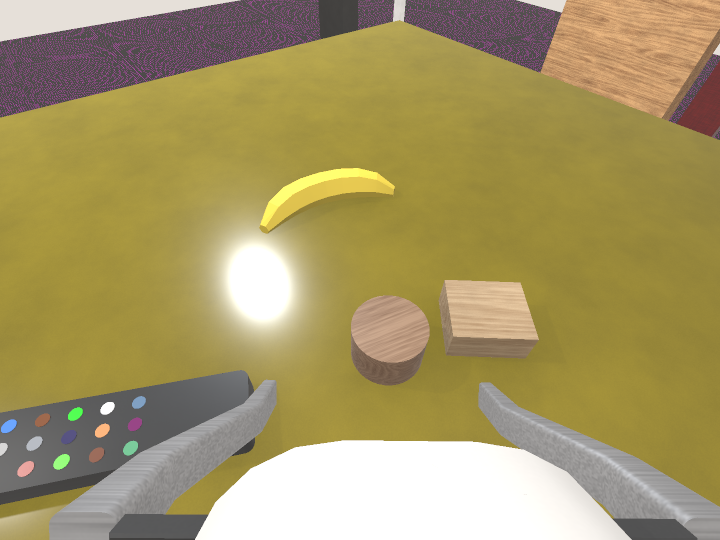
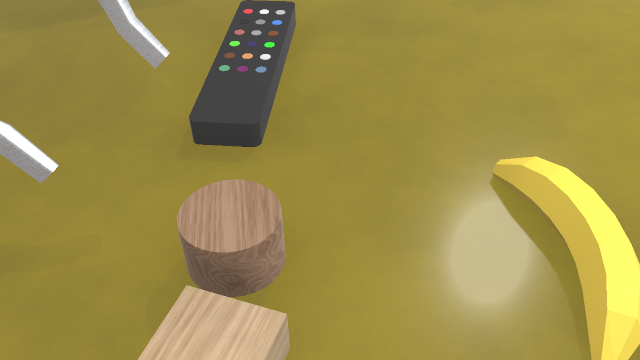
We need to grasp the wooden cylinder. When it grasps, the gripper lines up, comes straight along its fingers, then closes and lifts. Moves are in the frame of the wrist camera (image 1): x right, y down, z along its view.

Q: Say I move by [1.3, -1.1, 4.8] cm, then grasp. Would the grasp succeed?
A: No.
